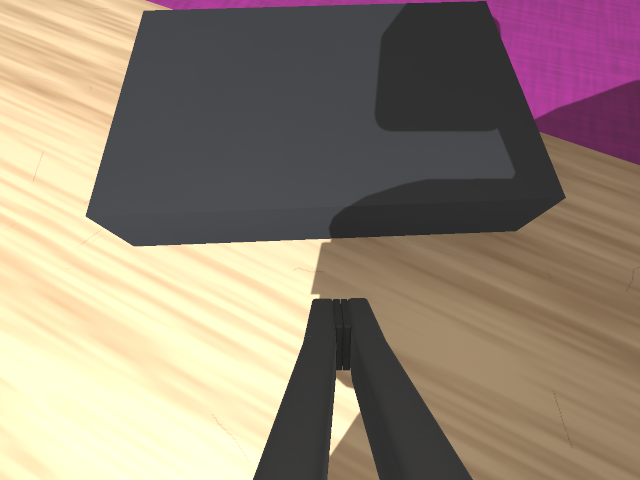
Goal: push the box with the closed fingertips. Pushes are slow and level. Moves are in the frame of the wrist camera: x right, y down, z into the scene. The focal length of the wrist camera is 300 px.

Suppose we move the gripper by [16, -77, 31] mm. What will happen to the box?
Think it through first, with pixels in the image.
The push goes from [339, 319] to [370, 123].
In the image, it goes mostly up.
The center of mass is at [321, 115].
The push's line passes right of the center of mass.
Pushing up, right of the center of mass, turns it counterclockwise.
Answer: It slides, and turns counterclockwise by about 15° (seen from above).

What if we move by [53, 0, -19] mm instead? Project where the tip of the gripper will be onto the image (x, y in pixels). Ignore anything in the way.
[541, 338]
